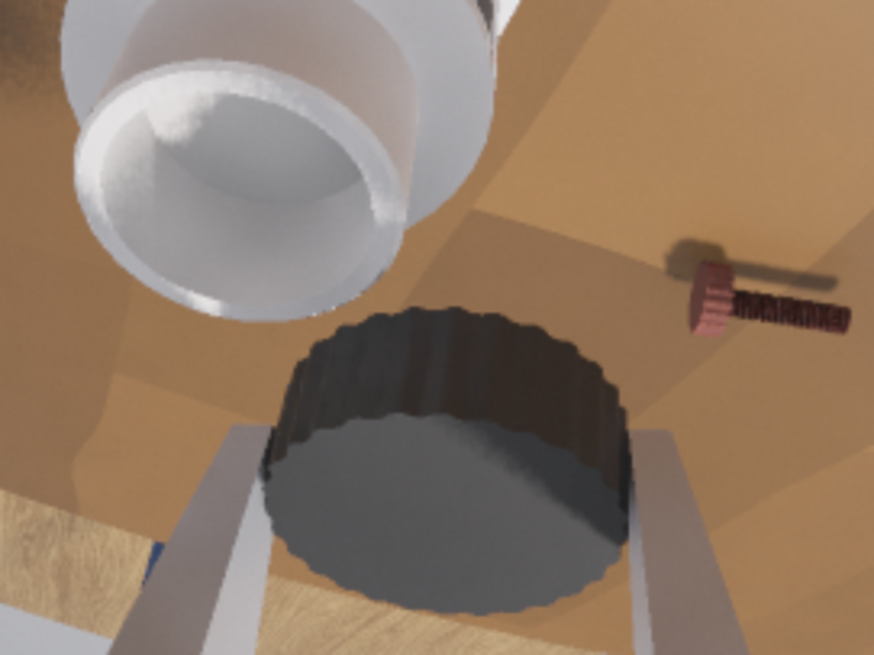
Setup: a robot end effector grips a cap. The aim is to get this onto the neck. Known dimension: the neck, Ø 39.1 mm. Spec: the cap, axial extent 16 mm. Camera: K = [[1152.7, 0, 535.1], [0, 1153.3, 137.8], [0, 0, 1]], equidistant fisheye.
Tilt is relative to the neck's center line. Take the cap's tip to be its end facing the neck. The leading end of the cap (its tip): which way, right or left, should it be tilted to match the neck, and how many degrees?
Left, 3°

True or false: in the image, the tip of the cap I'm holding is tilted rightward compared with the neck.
True

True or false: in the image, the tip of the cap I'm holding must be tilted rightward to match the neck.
False

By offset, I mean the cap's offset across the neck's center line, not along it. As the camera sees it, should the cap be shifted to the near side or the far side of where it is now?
the near side

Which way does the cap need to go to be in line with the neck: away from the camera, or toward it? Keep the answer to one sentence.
It needs to go toward the camera.

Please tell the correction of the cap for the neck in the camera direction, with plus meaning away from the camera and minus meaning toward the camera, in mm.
-28.7 mm

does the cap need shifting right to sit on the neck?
no

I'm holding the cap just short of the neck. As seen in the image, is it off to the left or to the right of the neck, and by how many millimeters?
To the right, 30.5 mm
